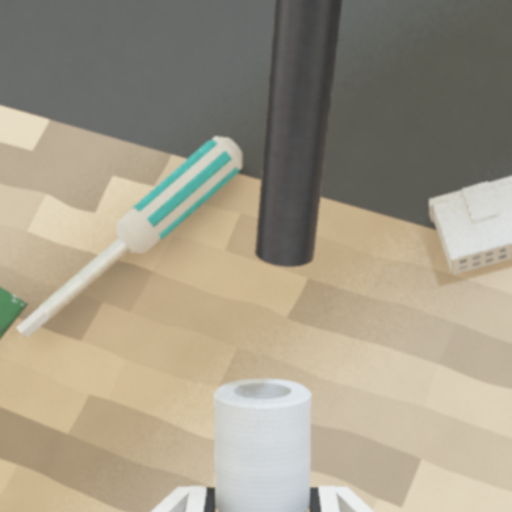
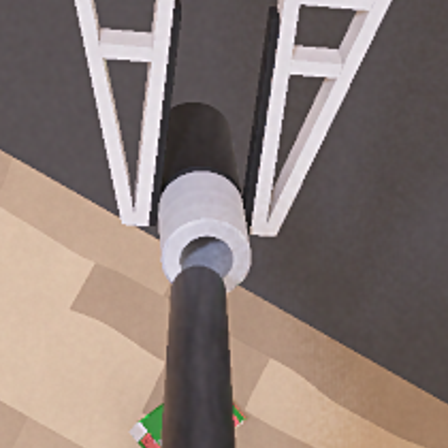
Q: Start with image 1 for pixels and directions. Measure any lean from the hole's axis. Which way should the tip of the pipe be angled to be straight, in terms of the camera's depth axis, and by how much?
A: Toward the camera, 15°

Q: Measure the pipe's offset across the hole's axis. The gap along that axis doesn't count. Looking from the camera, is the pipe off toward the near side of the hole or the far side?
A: Near side

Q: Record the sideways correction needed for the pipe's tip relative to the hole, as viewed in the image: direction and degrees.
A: Right, 5°

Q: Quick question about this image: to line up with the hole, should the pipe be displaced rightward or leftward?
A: It should be displaced leftward.
